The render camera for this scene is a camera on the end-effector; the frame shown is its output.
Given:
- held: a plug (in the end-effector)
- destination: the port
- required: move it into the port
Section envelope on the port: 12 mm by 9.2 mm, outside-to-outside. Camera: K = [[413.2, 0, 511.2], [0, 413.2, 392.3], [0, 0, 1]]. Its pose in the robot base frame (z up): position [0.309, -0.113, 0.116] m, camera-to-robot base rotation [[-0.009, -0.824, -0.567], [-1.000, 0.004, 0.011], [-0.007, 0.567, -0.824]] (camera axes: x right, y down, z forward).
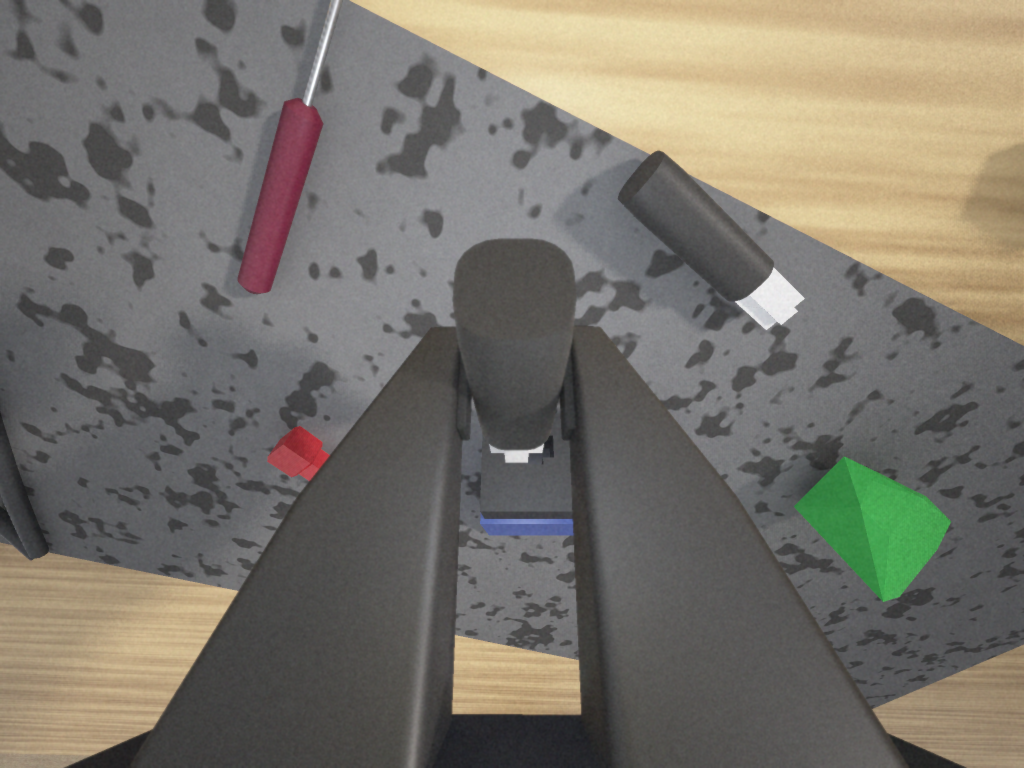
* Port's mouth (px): (533, 446)
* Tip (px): (516, 439)
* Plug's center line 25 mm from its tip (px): (516, 397)
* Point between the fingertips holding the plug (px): (515, 334)
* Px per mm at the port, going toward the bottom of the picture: 3.2
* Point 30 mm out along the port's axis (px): (538, 411)
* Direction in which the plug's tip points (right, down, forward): [0.02, 0.40, 0.92]
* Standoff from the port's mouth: 31.2 mm
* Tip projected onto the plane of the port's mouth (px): (516, 469)
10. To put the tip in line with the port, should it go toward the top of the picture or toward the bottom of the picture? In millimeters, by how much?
Up, 7.3 mm
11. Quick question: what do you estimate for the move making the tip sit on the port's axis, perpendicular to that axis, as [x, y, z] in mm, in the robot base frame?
[3.9, -5.3, -6.2]
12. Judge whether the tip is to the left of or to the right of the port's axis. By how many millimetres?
Left, 5.3 mm
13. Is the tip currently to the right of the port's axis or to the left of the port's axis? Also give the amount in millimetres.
Left, 5.3 mm
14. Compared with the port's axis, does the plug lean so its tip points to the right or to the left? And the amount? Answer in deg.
0°
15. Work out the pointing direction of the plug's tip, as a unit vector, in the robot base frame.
[-0.85, 0.00, -0.53]
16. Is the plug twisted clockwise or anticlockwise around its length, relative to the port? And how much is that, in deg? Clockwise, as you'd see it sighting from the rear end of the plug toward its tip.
0°
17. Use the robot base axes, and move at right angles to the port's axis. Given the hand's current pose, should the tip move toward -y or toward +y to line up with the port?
-y
